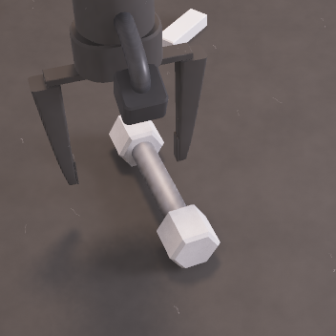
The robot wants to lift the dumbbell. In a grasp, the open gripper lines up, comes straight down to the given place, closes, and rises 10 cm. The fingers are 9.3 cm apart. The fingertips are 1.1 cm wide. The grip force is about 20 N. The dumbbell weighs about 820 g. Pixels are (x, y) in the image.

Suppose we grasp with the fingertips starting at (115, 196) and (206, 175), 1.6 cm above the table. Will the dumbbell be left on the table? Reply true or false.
false
